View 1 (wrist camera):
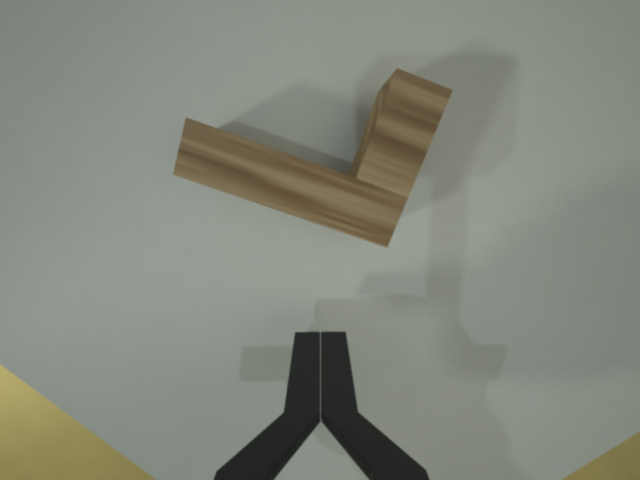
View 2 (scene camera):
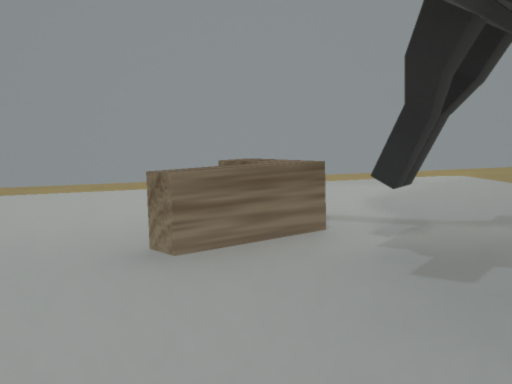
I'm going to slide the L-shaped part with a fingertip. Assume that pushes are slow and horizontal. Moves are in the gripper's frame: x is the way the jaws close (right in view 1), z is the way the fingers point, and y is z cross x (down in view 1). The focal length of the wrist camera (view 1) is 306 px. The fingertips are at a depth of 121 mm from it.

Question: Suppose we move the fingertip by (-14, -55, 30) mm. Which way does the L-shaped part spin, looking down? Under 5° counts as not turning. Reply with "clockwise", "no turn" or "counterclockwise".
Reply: clockwise
